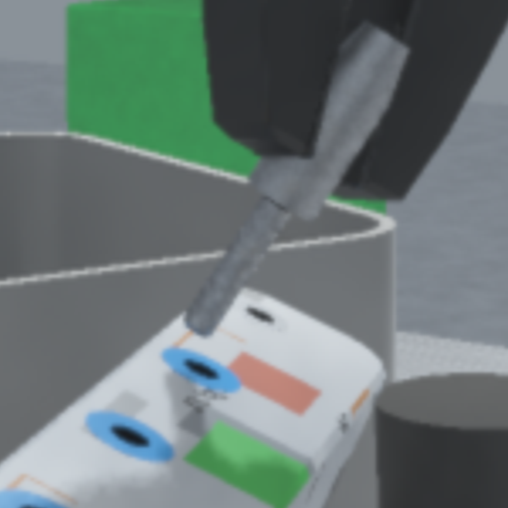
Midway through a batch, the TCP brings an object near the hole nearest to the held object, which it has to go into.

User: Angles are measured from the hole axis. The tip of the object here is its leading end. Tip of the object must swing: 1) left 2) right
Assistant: 2

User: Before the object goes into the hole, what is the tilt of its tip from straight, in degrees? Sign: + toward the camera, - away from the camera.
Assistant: +10°

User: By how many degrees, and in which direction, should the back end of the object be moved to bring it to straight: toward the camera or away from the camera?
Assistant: 10°, toward the camera

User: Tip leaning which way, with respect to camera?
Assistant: Toward the camera.

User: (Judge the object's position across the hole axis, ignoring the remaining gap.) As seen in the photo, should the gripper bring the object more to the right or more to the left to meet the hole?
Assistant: It should bring it more to the right.

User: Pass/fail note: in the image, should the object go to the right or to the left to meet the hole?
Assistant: To the right

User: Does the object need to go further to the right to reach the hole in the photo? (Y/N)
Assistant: Y
